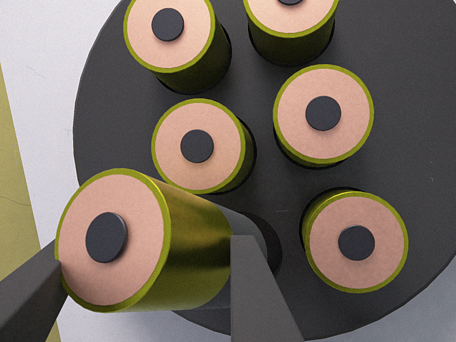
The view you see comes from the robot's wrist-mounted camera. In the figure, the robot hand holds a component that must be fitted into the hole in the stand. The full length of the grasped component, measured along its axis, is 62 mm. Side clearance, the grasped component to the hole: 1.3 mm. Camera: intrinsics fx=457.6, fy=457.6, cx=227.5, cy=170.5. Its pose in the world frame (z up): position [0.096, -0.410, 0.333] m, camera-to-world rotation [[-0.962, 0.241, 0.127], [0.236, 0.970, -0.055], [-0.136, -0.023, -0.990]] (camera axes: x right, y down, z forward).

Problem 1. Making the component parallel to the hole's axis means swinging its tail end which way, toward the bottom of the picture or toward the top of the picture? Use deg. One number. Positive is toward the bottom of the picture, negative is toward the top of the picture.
13
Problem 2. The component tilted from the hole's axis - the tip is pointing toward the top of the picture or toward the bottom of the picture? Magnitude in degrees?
down, 13°
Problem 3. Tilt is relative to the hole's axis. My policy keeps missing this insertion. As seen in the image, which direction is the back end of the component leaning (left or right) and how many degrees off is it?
Left, 17 degrees
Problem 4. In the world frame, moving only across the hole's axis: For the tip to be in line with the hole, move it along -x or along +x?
-x
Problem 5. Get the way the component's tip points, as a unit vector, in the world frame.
[-0.23, 0.29, -0.93]
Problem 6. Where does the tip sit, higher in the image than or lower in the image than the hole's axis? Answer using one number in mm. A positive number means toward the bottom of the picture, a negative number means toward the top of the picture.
-3.6
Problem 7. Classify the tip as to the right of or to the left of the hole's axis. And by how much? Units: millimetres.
left, 2.1 mm
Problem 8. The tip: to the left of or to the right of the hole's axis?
left
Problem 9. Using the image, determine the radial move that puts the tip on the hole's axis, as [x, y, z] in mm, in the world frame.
[-1.2, 4.0, 0.0]
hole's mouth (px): [239, 254]
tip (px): [222, 258]
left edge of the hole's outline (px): [196, 253]
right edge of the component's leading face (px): [267, 258]
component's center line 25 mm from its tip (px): [186, 251]
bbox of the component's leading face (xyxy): [181, 211, 267, 308]
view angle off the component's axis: 26°
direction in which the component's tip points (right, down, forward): [0.42, 0.24, 0.87]
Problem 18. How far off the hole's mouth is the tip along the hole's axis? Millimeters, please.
Can't tell exactly from nearly end-on: roughly 28 to 48 mm. A look from the side would help.
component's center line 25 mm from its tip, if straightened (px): [210, 272]
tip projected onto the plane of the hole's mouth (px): [234, 245]
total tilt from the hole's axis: 22°
